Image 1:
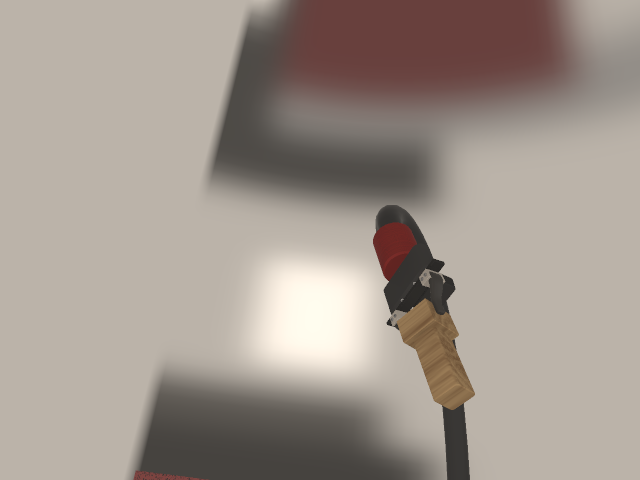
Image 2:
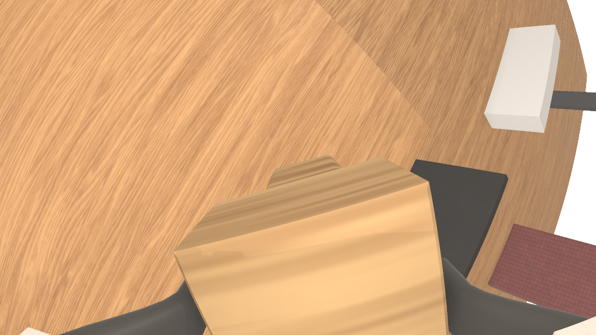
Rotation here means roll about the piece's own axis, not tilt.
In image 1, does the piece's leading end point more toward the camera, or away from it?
Toward
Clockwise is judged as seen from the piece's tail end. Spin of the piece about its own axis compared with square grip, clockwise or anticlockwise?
Anticlockwise
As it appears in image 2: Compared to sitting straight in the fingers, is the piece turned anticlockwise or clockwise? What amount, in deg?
Anticlockwise, 16.2°
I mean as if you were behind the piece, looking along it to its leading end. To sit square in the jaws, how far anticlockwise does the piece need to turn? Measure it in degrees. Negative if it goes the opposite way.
-16.2
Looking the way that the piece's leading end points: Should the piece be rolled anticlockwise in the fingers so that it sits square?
No
